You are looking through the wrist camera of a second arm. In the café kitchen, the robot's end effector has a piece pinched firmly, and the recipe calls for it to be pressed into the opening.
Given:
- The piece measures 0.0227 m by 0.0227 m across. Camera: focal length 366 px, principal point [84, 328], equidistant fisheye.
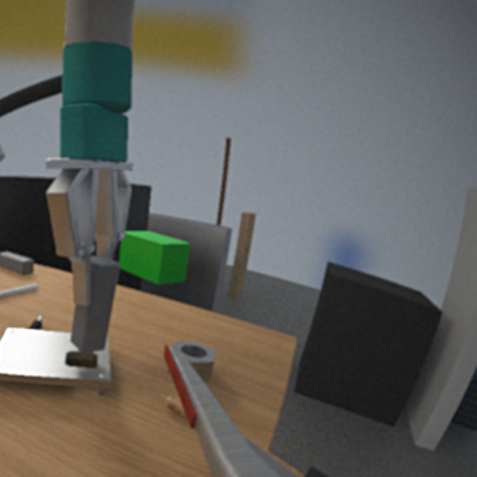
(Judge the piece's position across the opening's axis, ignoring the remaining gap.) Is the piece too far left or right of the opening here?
right
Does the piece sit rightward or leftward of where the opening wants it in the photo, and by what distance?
Rightward, 3 mm
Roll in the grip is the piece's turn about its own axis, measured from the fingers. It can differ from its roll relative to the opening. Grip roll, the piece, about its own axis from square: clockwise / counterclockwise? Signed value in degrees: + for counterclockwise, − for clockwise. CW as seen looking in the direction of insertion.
-31
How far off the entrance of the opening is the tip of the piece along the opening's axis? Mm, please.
11 mm
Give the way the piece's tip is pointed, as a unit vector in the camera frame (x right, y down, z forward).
[-0.14, 0.91, 0.39]
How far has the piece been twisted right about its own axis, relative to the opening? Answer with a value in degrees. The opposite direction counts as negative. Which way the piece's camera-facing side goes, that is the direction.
31
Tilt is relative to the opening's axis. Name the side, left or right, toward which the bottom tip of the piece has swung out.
left
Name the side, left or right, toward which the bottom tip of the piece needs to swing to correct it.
right
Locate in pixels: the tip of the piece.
[87, 345]
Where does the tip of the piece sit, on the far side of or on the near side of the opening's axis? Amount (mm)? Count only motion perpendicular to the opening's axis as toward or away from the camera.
Can't tell exactly from this view: probably between 2 mm to the near side and 9 mm to the far side. A closer look or another angle would help.
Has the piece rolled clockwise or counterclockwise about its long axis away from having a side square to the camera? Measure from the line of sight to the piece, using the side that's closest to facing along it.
counterclockwise
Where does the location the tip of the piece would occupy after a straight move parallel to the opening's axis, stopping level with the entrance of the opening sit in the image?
[86, 358]
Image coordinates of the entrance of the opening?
[81, 359]
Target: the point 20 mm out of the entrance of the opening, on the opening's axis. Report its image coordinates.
[83, 336]
